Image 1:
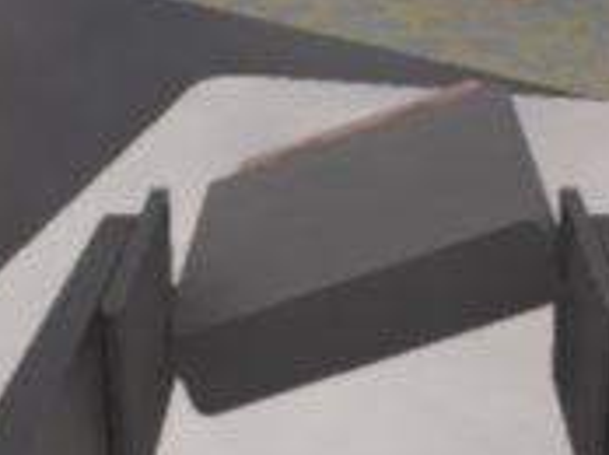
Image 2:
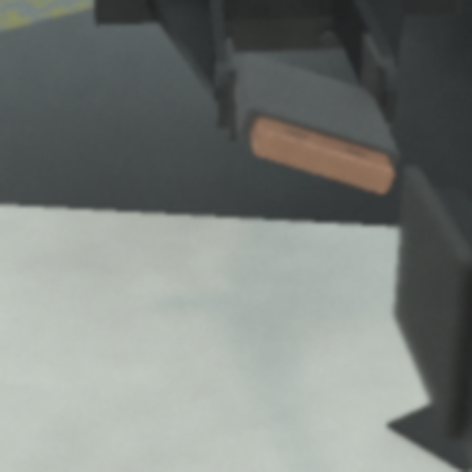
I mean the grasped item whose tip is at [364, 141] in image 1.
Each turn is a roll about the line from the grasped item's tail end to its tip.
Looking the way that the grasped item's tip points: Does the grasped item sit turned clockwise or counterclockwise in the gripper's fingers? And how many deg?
20° counterclockwise
